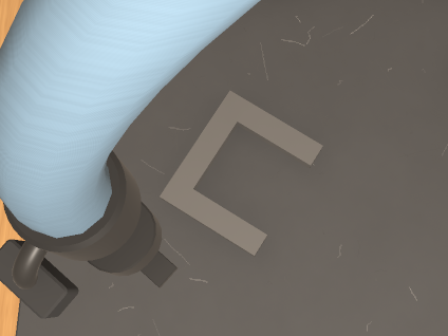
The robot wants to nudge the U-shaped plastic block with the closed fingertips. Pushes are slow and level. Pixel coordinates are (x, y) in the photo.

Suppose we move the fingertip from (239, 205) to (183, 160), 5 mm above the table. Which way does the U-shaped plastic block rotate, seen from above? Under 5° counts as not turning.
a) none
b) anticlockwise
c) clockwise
c
